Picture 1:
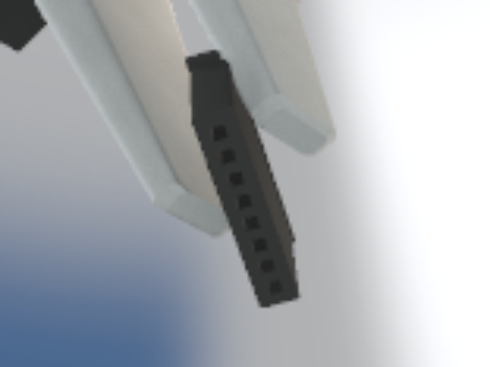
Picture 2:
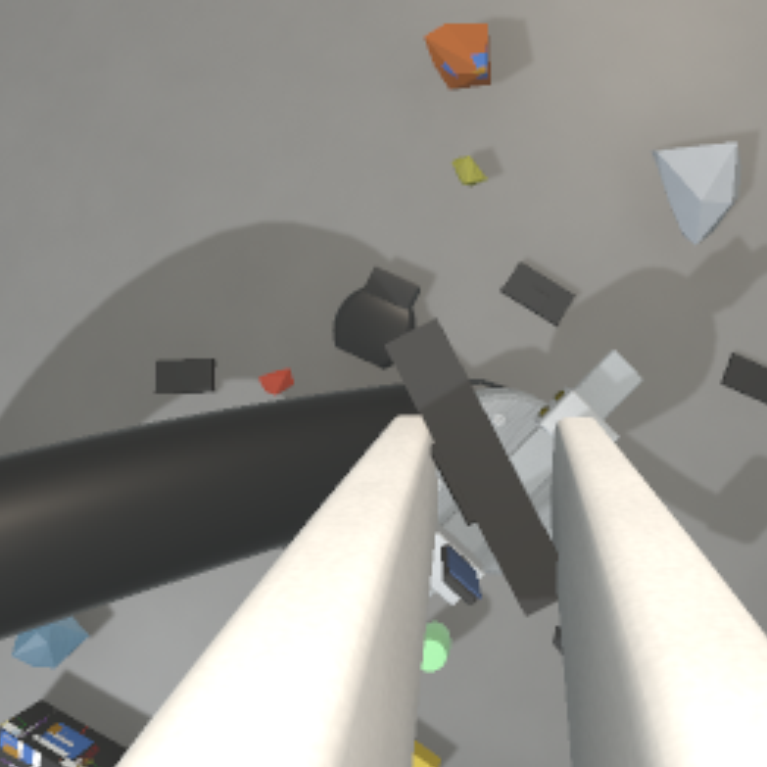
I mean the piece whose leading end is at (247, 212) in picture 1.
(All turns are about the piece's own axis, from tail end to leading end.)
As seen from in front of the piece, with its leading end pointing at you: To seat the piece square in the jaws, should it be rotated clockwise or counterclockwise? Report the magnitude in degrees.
28° counterclockwise

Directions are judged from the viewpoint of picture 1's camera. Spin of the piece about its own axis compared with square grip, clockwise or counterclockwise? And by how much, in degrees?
28° clockwise

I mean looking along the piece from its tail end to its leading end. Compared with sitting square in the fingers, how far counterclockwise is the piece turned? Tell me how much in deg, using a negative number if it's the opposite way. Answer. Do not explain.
+28
